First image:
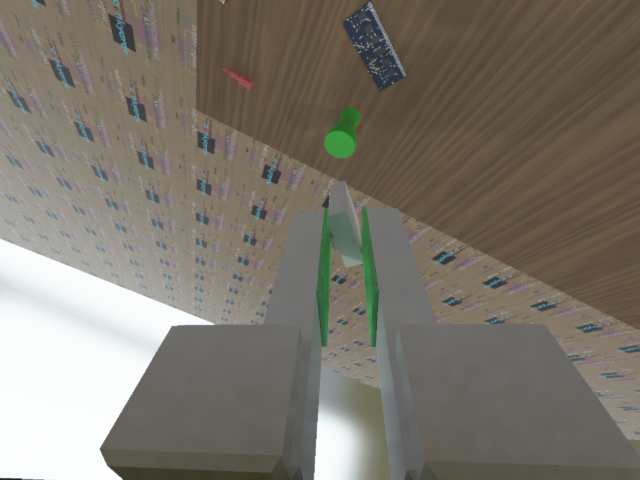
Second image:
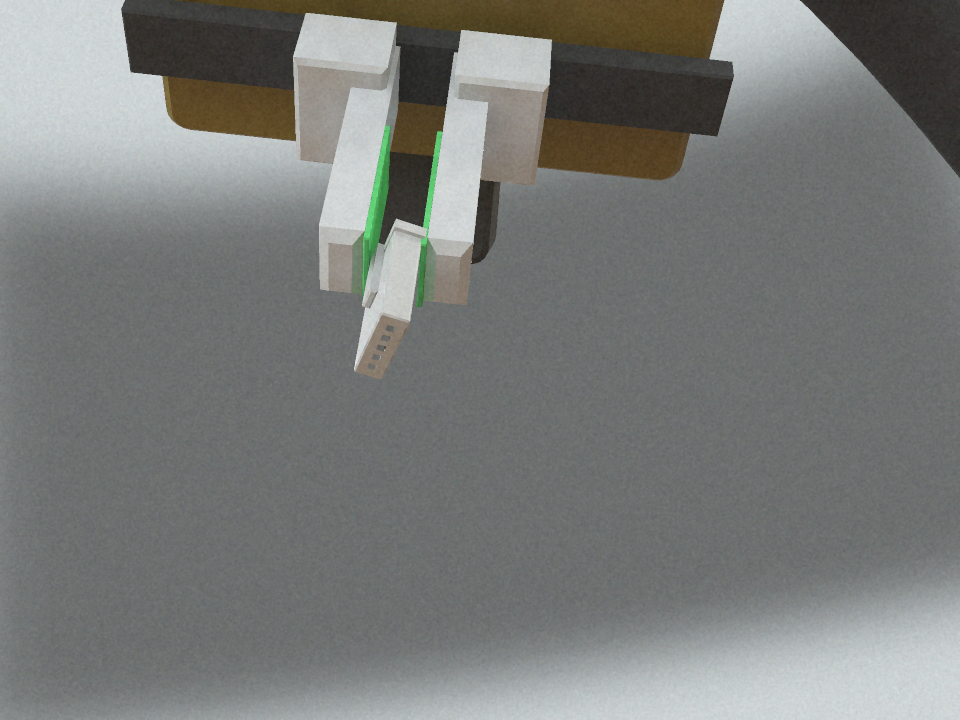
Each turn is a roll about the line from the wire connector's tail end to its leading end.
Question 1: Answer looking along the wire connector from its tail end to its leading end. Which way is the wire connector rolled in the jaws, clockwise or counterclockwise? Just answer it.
counterclockwise

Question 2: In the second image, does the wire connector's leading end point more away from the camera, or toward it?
toward

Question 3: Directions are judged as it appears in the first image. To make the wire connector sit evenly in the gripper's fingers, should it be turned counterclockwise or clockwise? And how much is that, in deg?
clockwise, 16°
